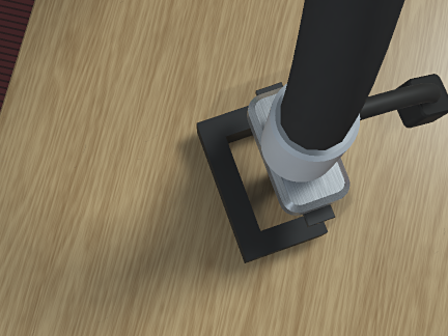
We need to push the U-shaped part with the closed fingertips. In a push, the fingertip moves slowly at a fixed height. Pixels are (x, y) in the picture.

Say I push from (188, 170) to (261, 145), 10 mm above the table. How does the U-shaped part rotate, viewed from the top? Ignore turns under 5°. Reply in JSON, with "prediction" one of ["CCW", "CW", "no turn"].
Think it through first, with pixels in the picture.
In the picture, it goes mostly right.
The center of mass is at (249, 183).
The push's line passes above the center of mass.
Pushing right, above the center of mass, turns it clockwise.
Answer: {"prediction": "CW"}
